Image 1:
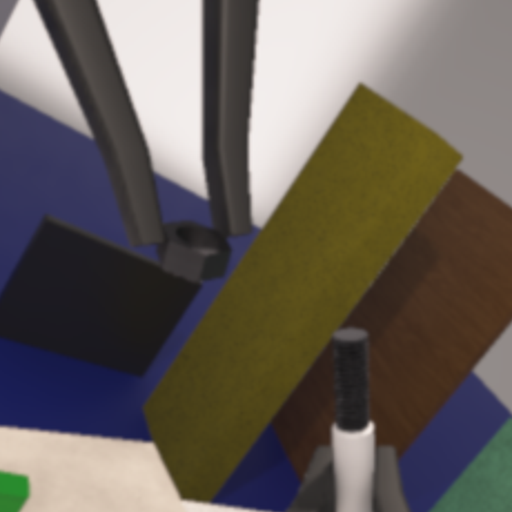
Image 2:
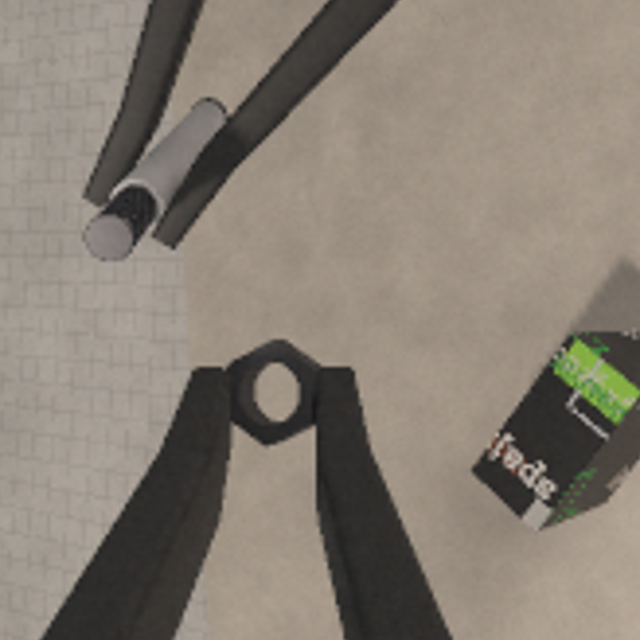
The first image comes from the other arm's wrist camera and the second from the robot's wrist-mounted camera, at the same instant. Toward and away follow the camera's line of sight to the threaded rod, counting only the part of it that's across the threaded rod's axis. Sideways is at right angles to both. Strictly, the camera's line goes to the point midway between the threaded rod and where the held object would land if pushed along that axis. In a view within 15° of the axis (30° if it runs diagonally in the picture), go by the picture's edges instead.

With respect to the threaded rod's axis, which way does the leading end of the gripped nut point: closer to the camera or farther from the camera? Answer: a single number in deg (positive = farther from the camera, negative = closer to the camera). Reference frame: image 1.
15
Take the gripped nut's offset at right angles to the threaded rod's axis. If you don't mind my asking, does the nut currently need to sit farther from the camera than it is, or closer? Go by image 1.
closer
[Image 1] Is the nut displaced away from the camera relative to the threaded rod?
Yes
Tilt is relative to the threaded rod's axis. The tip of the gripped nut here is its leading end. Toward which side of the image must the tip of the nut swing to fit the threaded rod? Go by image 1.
Right
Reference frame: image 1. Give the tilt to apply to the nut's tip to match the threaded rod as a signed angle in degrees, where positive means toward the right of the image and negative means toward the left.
+20°
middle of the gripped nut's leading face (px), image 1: (190, 265)
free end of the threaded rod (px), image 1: (350, 334)
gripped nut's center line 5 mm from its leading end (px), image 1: (195, 244)
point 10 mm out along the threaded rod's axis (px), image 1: (348, 288)
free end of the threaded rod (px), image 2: (108, 238)
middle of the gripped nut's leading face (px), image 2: (283, 391)
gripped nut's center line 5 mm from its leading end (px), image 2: (272, 392)
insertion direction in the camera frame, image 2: [0.01, -0.23, 0.97]
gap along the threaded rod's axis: 14.6 mm
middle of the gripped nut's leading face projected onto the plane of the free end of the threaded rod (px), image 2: (288, 355)
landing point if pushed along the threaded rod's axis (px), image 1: (198, 330)
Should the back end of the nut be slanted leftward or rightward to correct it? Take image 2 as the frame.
It should be slanted rightward.
